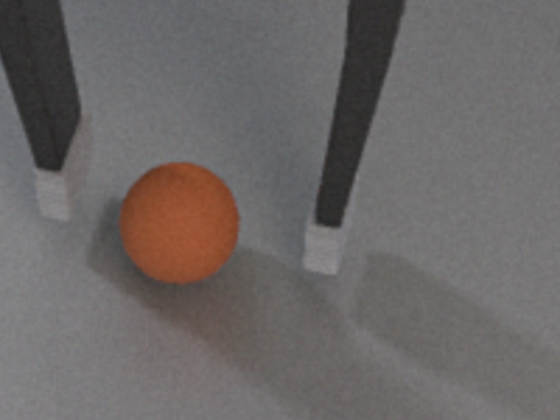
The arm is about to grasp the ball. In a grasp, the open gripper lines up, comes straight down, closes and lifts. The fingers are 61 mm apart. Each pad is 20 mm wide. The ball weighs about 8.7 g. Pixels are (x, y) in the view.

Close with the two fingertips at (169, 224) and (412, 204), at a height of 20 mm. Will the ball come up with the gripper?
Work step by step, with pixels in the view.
Way in: a finger hits the ball at (164, 188).
Answer: No
